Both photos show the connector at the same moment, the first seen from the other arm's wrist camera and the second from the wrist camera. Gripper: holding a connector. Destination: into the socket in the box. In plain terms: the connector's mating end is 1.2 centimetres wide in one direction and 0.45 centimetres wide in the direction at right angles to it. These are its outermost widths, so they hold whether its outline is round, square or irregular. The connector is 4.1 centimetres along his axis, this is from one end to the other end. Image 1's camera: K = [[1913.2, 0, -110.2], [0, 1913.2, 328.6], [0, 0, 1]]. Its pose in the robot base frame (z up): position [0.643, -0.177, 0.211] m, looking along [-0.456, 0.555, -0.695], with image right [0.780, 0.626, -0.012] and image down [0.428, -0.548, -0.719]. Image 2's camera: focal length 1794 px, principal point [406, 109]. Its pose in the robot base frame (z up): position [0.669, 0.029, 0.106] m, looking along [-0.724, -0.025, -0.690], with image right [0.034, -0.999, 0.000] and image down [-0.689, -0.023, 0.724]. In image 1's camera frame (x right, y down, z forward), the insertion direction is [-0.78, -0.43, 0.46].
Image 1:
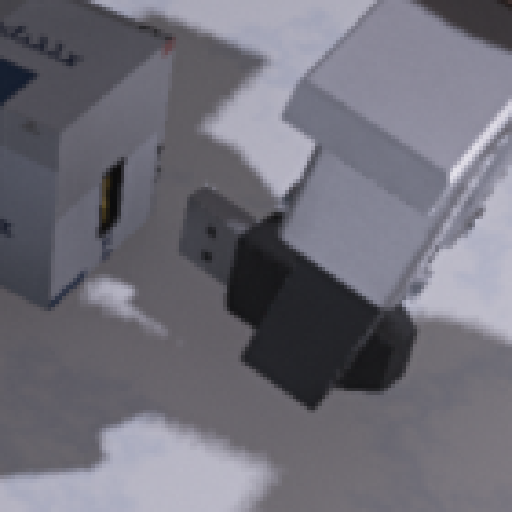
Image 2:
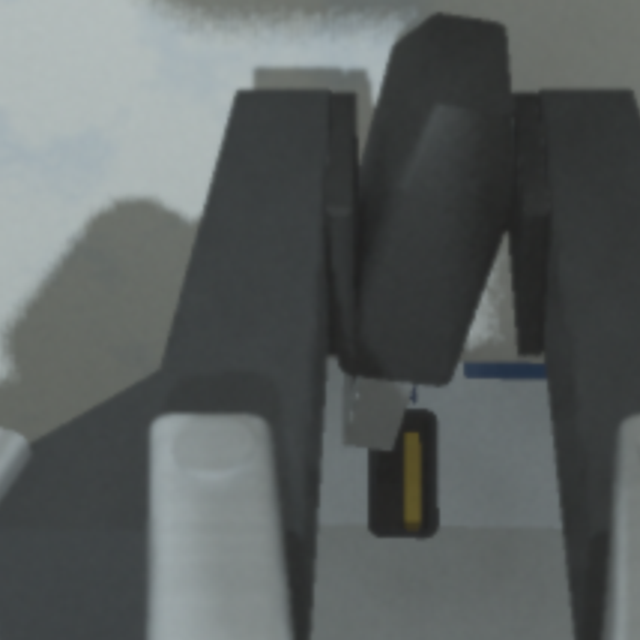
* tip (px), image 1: [191, 218]
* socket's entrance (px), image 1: [111, 198]
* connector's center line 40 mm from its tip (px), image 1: [395, 360]
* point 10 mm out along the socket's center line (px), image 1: [164, 223]
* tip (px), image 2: [367, 393]
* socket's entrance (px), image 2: [403, 471]
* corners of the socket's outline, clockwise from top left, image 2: [378, 415], [428, 416], [429, 530], [376, 529]
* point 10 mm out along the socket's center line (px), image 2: [406, 410]
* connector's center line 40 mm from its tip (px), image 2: [468, 67]
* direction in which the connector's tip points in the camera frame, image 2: [-0.20, 0.71, 0.68]
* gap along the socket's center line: 12.7 mm
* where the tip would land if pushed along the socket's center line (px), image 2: [365, 471]
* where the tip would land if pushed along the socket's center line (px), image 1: [123, 186]
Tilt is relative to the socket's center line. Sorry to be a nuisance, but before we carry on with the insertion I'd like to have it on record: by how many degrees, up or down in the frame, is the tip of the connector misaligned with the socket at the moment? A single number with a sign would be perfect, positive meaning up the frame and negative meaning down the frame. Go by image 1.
+9°
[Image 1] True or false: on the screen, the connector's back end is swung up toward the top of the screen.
False
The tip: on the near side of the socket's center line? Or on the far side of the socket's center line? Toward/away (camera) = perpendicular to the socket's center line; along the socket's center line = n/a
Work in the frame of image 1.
far side
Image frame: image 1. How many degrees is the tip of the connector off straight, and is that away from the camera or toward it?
5°, away from the camera
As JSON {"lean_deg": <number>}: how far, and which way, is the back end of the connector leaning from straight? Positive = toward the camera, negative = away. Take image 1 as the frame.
{"lean_deg": 5}
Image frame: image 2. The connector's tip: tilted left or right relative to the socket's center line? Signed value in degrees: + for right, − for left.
-10
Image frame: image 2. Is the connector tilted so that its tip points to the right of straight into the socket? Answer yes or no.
no
